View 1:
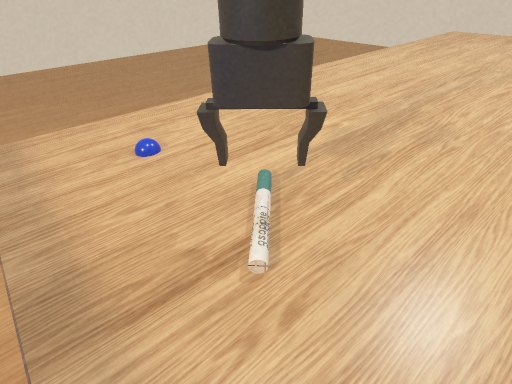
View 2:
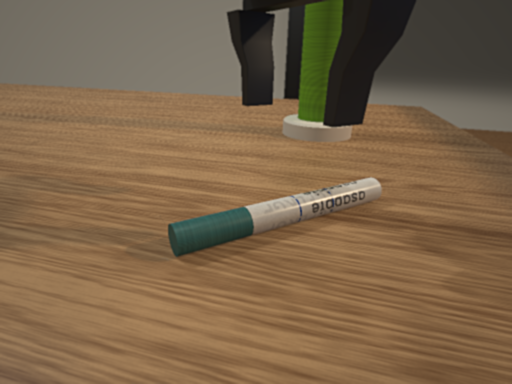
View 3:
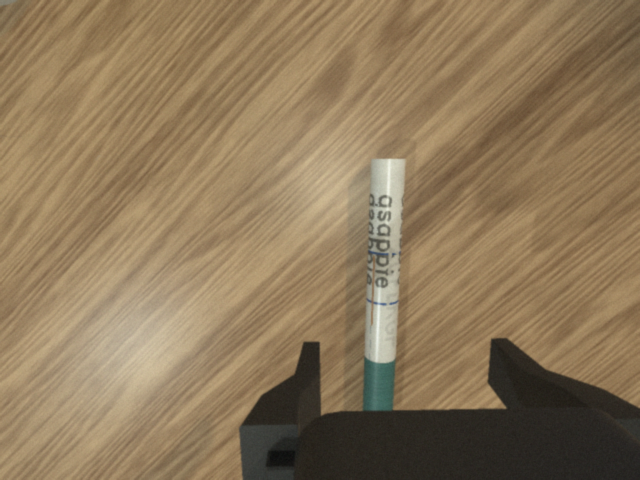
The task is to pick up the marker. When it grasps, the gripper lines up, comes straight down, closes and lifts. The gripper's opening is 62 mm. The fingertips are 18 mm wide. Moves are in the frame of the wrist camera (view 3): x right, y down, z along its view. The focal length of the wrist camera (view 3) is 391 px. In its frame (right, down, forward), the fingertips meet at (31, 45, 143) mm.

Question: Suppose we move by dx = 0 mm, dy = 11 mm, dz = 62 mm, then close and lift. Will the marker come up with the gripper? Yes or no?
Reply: Yes

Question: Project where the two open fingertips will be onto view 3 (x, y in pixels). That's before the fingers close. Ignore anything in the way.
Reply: (320, 348) and (439, 345)

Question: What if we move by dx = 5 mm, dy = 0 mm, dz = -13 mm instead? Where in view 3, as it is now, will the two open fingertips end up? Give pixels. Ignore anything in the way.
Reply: (334, 376) and (520, 373)

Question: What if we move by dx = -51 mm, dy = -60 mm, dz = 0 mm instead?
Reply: (181, 201) and (350, 198)
